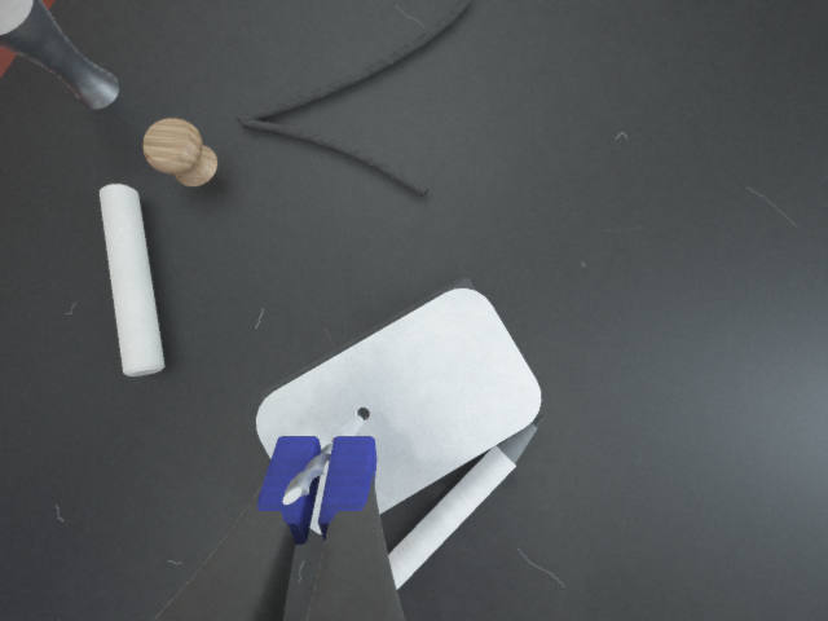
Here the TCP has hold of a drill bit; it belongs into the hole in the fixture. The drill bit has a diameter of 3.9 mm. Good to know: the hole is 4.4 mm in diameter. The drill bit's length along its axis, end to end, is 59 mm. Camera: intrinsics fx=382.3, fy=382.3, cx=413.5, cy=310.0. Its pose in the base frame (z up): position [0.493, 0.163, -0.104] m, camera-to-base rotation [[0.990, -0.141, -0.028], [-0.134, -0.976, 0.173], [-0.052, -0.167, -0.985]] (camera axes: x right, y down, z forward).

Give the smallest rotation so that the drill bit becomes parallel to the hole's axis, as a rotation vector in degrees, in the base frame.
[0, 2, 0]

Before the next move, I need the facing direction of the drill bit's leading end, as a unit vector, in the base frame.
[0.00, 0.09, -1.00]

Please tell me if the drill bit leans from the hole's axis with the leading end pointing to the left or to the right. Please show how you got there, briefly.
Leading end at (357, 421)
50 mm back along its center line: (309, 476)
If it were straight, that would be at (320, 476)
The difference has a component of 10.5 px to the left
At about 5.15 px/mm, that's 10.5 / 5.15 = 2.0 mm
Its rear end leans asin(2.0 / 50) = 2° that way, so its leading end points to the right
Answer: right

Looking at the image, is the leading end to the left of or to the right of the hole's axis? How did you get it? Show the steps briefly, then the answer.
Leading end at (357, 421), hole at (363, 414)
Gap along the axis ≈ 6.6 mm
Pushed straight in, it lands at (360, 417)
Its miss has a component of 2.7 px to the left
Scale that way ≈ 2.92 px/mm
Offset = 2.7 / 2.92 = 0.9 mm
Answer: left

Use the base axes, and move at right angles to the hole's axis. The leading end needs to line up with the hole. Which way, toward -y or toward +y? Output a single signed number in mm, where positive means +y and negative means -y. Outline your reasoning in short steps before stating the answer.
Move to the right ≈ 0.9 mm, along [0.99, -0.13, -0.05]
Move toward the bottom of the picture ≈ -1.1 mm, along [-0.14, -0.99, -0.09]
y: 0.9 × -0.13 + -1.1 × -0.99 = 1.0 mm
Answer: 1.0
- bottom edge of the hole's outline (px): (363, 420)
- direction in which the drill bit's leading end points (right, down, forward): [0.04, 0.08, 1.00]
